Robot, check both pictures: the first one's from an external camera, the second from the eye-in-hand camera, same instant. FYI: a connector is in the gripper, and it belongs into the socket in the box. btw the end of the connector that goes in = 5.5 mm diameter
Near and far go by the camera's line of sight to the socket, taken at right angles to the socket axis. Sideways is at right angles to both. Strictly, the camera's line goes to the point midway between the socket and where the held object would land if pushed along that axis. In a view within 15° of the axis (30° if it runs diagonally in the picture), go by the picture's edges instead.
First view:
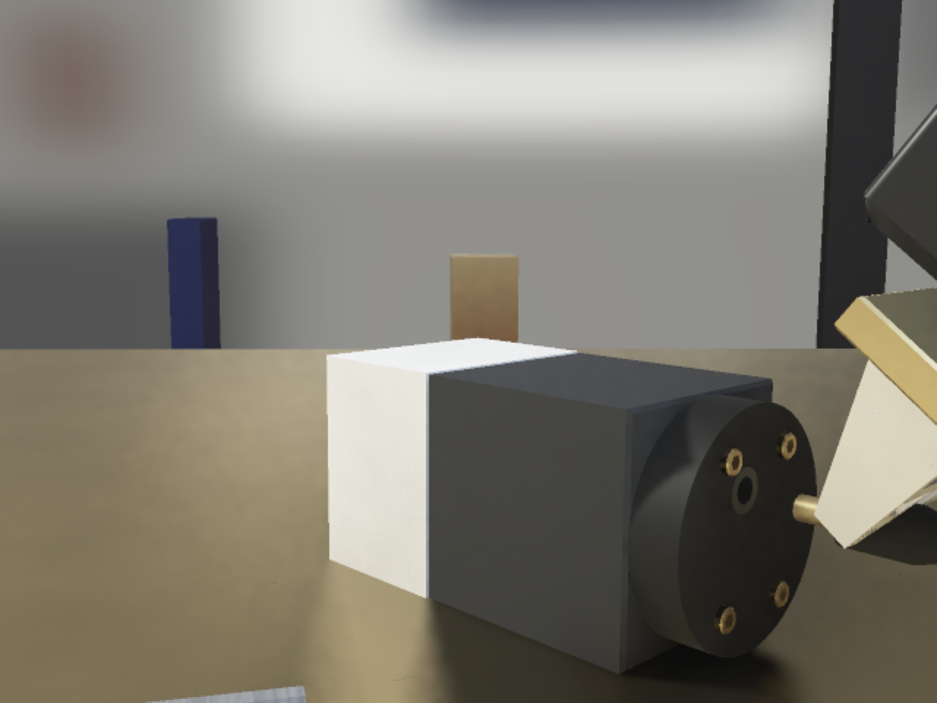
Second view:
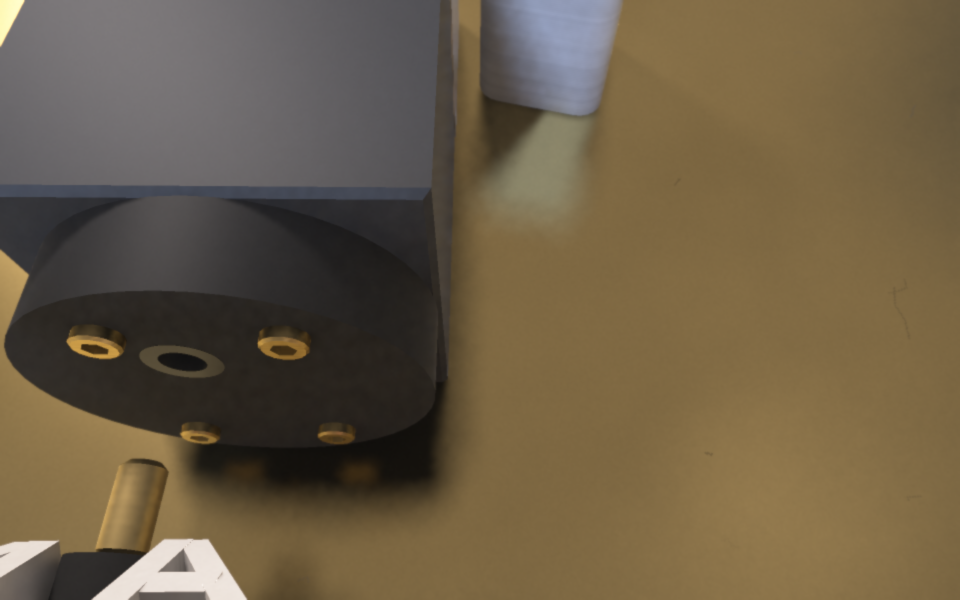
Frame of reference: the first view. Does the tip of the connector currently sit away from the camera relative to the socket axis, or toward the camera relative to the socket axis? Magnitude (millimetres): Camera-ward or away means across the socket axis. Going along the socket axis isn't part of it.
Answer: 1 mm toward
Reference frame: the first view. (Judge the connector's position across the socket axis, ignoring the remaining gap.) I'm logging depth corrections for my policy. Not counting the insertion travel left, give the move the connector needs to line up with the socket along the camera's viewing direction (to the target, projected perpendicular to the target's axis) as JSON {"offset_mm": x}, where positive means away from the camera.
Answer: {"offset_mm": 1}
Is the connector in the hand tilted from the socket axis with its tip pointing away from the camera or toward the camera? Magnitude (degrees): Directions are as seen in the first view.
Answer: 1° away
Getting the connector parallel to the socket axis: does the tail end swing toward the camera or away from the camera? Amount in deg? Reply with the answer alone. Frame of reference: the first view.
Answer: 1° away
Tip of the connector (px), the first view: [796, 506]
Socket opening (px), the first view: [744, 490]
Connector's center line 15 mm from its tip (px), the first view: [866, 522]
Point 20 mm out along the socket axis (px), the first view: [832, 510]
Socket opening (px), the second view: [182, 361]
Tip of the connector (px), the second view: [146, 462]
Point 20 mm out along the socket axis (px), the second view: [144, 521]
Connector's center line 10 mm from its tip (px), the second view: [122, 550]
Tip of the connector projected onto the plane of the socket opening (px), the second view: [170, 363]
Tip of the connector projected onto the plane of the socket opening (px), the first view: [740, 493]
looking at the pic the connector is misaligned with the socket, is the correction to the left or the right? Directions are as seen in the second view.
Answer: to the right
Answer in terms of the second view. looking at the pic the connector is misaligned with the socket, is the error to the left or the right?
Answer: to the left
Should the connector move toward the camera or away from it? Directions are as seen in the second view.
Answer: toward
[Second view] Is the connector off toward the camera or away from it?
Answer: away
